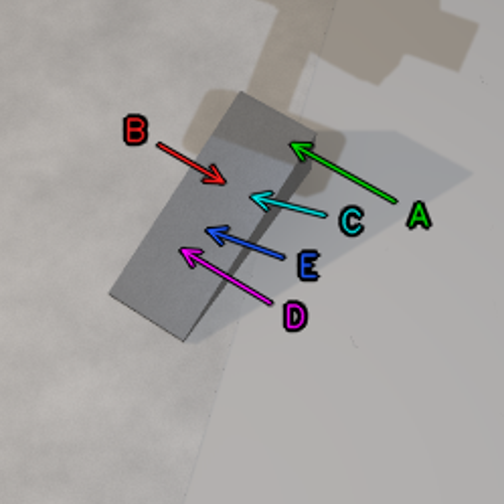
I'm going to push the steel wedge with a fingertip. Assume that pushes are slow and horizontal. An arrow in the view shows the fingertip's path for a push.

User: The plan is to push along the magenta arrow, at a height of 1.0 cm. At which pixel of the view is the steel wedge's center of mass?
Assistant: (231, 195)

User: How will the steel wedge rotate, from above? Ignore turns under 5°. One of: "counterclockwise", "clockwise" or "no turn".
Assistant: clockwise
